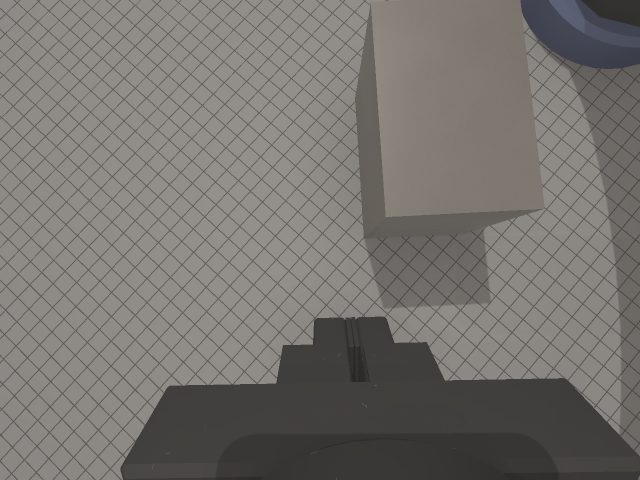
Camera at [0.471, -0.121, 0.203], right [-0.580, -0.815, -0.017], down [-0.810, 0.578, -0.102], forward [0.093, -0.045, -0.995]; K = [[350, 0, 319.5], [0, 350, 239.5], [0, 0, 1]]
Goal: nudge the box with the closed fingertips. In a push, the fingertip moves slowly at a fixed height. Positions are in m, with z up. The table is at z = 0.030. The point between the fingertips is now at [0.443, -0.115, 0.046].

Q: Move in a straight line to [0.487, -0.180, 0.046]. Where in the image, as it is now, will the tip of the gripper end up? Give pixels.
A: [410, 173]

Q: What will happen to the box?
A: It slides along with almost no turn.

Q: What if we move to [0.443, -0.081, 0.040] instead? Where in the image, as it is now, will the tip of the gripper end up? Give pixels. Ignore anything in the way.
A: [289, 378]
